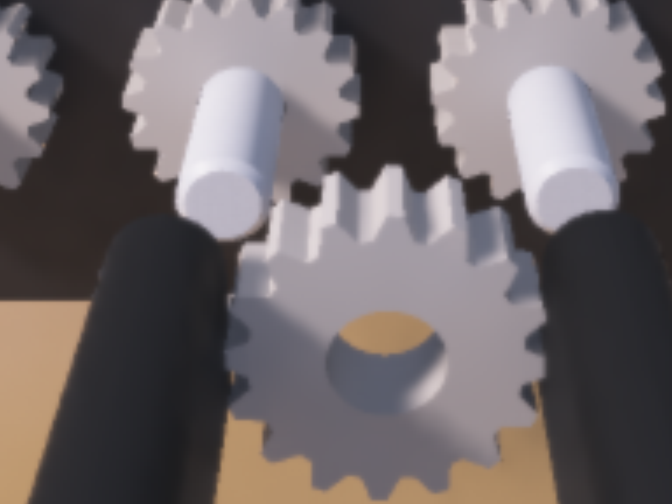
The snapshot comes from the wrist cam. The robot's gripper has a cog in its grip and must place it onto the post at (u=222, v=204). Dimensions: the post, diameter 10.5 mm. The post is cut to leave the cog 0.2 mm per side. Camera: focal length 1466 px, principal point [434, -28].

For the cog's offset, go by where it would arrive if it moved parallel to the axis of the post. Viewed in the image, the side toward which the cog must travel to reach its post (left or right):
Left

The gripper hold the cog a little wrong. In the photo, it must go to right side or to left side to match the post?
Left side

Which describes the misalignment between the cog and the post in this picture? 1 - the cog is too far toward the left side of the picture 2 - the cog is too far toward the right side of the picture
2

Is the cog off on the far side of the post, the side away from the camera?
No
